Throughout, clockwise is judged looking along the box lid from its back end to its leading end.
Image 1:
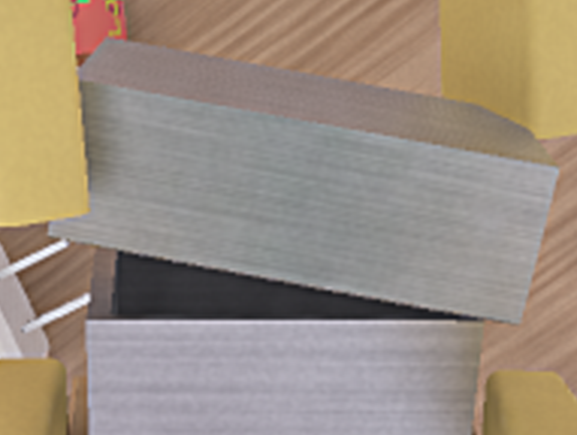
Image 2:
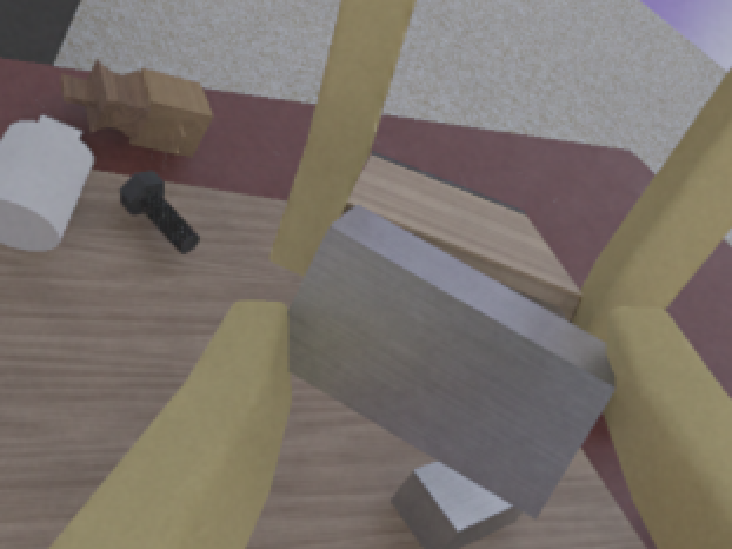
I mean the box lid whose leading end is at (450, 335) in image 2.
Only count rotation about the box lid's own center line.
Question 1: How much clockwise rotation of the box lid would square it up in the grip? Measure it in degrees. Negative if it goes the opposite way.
-26

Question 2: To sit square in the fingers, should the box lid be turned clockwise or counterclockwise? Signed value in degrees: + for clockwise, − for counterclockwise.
-26

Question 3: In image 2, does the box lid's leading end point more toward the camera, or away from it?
Away
